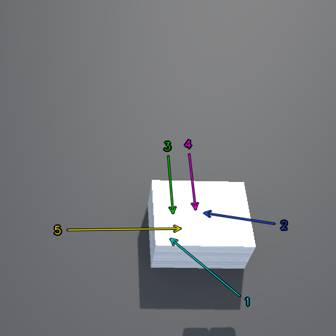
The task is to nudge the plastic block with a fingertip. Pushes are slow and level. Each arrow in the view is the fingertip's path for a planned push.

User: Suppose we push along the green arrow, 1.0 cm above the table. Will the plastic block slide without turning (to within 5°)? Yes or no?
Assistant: No

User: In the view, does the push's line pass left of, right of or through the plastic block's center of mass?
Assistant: Left of it

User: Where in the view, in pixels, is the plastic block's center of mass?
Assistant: (197, 224)

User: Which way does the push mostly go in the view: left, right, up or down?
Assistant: down

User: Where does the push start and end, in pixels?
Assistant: From (168, 156) to (173, 213)
